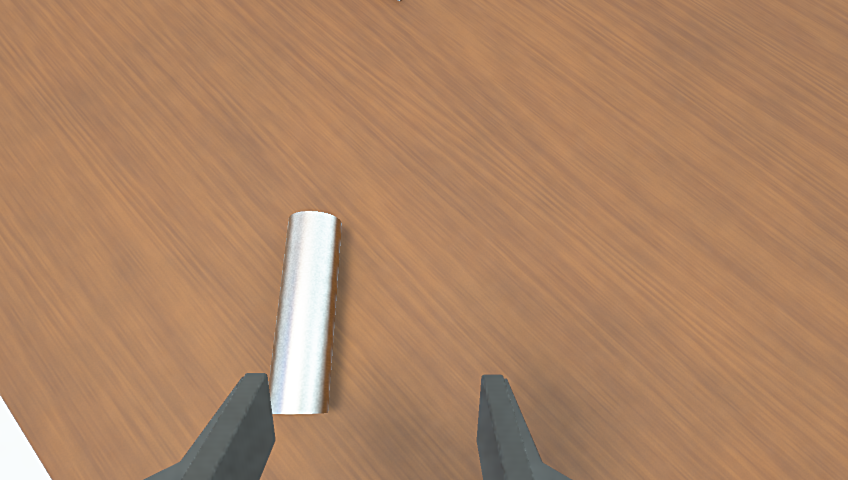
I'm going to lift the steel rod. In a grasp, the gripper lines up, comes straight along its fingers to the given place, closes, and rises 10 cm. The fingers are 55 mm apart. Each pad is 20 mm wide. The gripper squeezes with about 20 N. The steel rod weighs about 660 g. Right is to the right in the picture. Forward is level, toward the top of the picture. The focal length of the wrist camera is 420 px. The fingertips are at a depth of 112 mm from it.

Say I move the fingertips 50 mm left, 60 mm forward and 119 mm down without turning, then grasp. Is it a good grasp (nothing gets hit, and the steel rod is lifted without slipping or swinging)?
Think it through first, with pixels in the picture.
Open fingertips: (263, 291) and (359, 292)
Their height above the table: 14 mm
Way in: clear.
The fingers overlap it by 31 mm from their tips.
Width at the pads: 31 mm
Once gripped, the pads press on it head-on.
Weight: about 660 g
Center of mass: (307, 309)
The pads can hold that.
Answer: Yes.
